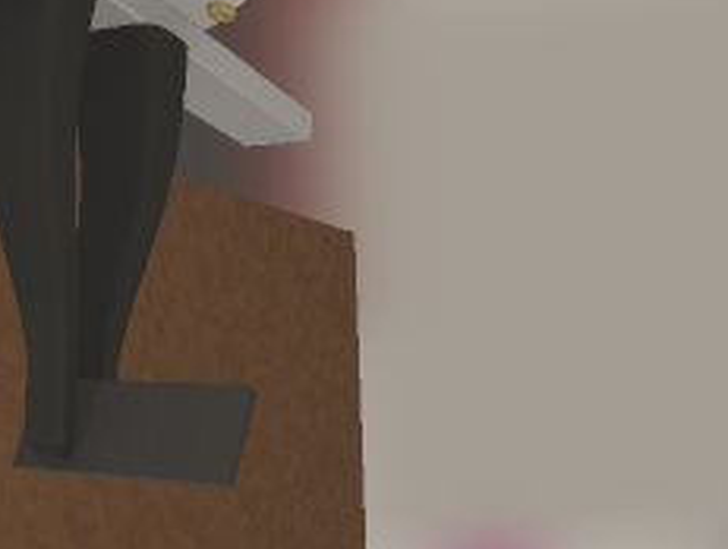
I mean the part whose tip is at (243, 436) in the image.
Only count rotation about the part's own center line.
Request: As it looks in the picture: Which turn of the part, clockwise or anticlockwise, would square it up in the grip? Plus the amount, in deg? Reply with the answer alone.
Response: Anticlockwise, 20°

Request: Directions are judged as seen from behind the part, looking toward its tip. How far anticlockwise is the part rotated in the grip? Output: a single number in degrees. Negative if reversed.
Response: 20

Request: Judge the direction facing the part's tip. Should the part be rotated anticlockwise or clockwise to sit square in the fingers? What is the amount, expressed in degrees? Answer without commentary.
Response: Anticlockwise, 20°

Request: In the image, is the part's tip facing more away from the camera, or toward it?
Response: Toward
